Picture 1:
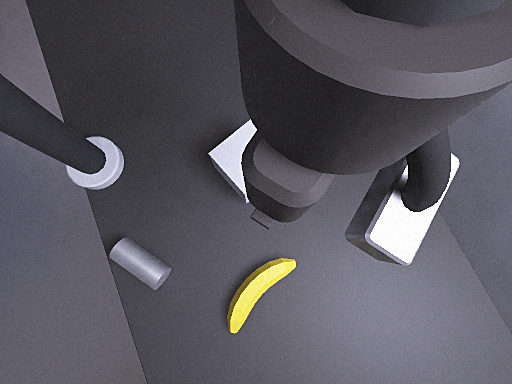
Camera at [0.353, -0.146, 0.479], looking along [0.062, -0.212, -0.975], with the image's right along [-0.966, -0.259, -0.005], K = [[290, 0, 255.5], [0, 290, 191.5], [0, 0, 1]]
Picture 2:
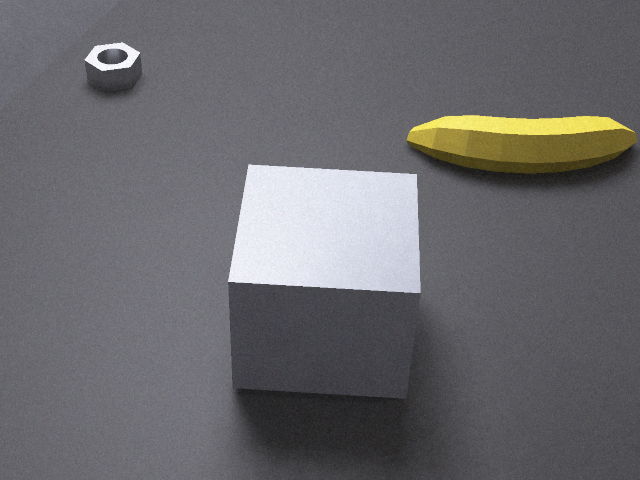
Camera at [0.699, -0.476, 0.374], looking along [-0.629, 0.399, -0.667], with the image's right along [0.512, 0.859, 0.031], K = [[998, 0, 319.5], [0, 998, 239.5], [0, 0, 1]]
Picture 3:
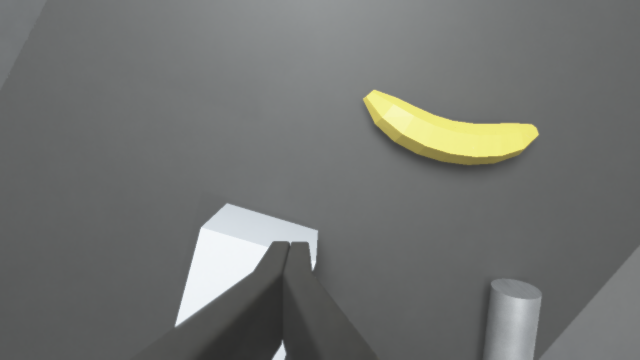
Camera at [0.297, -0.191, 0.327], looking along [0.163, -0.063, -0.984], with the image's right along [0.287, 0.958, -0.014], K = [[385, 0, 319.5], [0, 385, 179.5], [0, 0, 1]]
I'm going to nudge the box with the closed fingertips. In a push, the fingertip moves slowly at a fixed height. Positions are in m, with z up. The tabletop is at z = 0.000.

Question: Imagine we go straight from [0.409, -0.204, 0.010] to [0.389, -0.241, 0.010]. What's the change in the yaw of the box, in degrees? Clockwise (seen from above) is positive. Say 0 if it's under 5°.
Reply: -23
